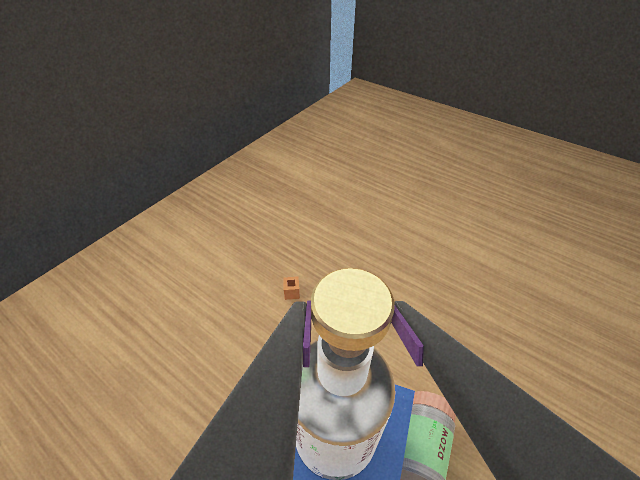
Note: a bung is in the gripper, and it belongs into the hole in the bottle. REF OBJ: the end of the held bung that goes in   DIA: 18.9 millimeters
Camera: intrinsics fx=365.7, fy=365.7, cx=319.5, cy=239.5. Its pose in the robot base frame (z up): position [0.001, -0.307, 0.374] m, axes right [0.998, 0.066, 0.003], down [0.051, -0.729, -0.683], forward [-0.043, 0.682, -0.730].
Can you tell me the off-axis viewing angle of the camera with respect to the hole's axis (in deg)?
28°
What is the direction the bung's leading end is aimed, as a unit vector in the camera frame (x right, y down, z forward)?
[0.00, 0.68, 0.73]
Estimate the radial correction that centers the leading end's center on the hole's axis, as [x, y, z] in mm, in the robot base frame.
[-0.3, 3.8, 0.0]
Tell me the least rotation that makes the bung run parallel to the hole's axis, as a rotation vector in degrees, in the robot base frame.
[0, 0, 0]
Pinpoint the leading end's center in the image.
[348, 338]
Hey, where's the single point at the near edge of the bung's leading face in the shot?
[345, 357]
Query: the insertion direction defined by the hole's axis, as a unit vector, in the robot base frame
[0.00, 0.00, -1.00]
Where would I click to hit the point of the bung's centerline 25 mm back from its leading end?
[352, 299]
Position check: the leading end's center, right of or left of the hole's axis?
right
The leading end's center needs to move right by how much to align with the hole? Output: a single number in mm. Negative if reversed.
-1
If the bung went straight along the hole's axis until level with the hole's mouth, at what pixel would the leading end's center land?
[346, 352]
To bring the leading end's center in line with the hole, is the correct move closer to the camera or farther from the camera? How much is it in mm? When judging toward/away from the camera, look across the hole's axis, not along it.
farther, 4 mm
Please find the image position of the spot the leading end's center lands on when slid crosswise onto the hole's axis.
[347, 328]
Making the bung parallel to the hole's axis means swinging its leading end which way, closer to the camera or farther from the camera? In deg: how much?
0°
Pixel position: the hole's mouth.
[345, 343]
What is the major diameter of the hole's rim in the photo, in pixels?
49 px
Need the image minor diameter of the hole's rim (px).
44 px
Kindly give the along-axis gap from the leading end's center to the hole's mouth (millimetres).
12 mm
